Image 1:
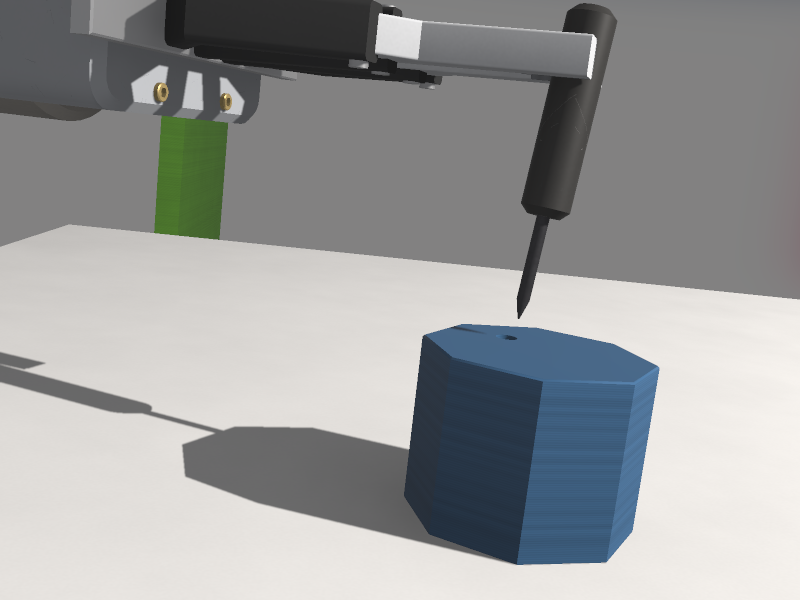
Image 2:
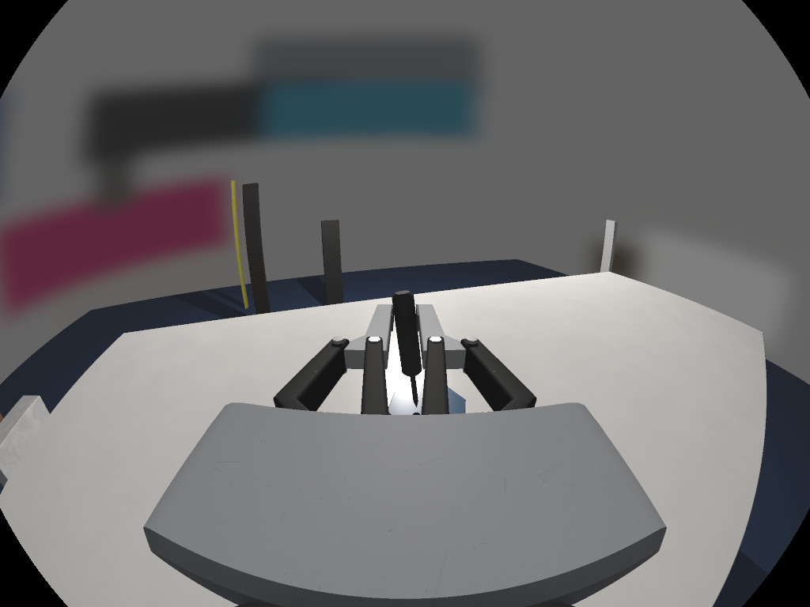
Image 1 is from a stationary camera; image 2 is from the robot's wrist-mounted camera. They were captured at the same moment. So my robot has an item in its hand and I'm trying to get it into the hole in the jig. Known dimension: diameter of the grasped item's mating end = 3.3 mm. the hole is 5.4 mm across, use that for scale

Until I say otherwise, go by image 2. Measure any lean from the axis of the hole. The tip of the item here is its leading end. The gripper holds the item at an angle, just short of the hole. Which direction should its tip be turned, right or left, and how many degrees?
Left, 7 degrees
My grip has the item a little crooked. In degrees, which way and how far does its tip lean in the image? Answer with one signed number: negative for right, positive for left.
-7°
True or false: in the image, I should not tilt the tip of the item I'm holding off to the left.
False
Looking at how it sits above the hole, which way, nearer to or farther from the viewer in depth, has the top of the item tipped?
Away from the viewer
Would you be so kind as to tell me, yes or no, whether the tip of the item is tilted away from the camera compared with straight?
No
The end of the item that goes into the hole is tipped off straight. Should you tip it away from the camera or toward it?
away
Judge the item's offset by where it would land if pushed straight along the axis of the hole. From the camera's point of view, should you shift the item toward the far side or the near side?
The near side
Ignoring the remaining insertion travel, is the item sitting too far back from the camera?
Yes.
